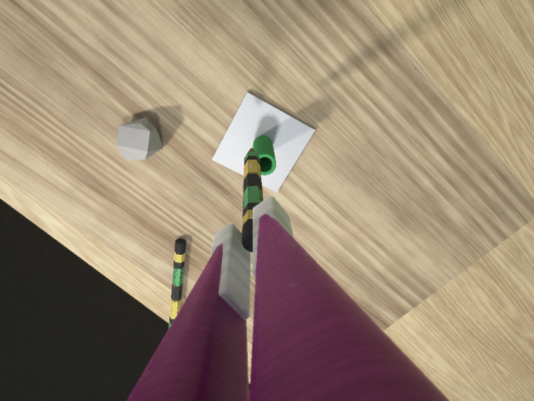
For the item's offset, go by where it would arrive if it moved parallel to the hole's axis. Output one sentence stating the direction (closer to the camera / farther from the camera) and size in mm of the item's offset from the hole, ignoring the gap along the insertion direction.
The item is 12 mm closer to the camera.
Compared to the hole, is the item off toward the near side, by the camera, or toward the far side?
Toward the near side, 12 mm.
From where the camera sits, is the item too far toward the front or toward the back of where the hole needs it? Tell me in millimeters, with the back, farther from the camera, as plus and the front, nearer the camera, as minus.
-12 mm
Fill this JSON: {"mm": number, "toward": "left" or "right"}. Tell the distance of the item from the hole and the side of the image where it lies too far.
{"mm": 7, "toward": "left"}
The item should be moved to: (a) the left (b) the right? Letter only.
b
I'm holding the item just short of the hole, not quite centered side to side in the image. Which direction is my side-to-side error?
Leftward.
